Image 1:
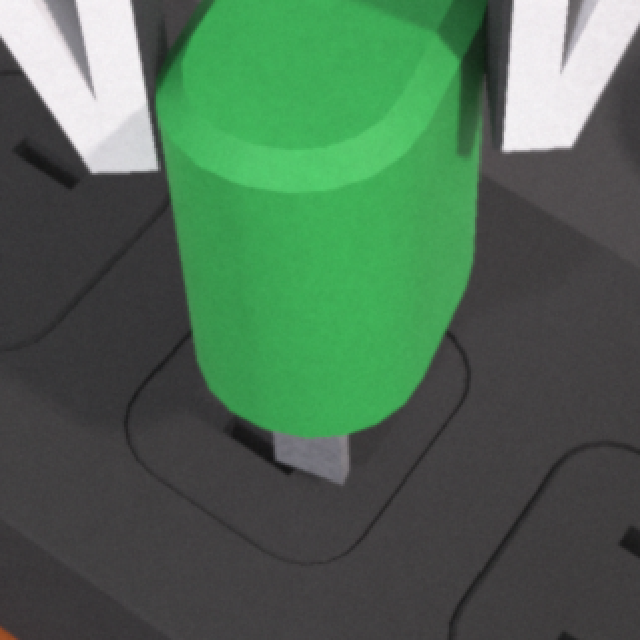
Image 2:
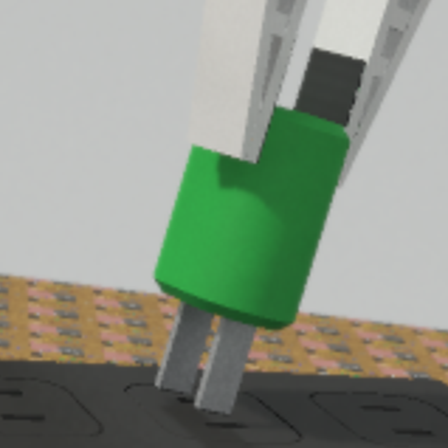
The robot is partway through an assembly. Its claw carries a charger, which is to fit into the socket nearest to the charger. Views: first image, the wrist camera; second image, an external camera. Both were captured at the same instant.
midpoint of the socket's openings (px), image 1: (301, 396)
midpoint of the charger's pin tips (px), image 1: (341, 410)
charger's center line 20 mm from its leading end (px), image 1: (334, 277)
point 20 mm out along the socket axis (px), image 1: (340, 271)
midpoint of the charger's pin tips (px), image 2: (191, 401)
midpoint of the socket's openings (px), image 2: (212, 412)
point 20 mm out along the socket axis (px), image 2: (231, 294)
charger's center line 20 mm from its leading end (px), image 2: (227, 283)
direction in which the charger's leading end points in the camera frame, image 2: [-0.29, 0.95, 0.12]
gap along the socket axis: 1.7 mm
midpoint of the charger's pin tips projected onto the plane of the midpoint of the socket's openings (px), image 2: (189, 411)
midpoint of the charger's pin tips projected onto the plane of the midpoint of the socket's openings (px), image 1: (337, 420)
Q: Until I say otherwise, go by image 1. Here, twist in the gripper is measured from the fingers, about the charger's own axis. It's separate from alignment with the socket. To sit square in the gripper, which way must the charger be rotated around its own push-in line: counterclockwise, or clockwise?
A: It must be rotated counterclockwise, by 25 degrees.
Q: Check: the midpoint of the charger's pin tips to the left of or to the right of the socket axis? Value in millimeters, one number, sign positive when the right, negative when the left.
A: 3.7
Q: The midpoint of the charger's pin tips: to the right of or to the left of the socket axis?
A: right
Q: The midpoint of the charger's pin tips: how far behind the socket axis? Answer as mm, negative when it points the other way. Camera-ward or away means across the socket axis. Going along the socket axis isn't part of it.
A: -1.2
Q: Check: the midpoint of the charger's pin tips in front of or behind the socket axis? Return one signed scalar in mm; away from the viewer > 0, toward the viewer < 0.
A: -1.2
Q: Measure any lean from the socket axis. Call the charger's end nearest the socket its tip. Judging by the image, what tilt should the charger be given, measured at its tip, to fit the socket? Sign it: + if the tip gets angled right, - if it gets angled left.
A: -12°
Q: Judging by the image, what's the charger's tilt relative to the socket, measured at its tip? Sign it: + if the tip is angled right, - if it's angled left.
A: 12°
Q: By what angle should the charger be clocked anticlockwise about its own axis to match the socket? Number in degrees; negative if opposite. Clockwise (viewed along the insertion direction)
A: -10
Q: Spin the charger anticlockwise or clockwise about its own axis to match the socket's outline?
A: clockwise
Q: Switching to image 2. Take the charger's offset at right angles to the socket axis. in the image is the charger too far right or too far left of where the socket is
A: too far left
